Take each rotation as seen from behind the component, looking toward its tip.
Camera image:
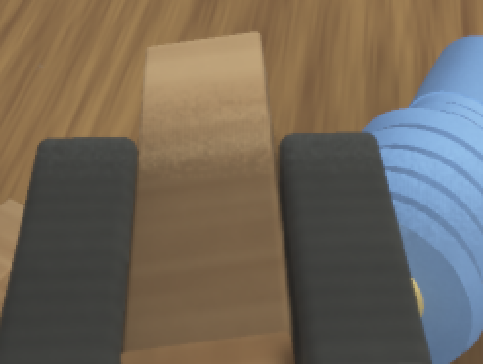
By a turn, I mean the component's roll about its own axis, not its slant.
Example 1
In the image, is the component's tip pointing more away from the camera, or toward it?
Away
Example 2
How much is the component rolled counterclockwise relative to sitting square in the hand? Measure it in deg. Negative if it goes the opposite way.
8
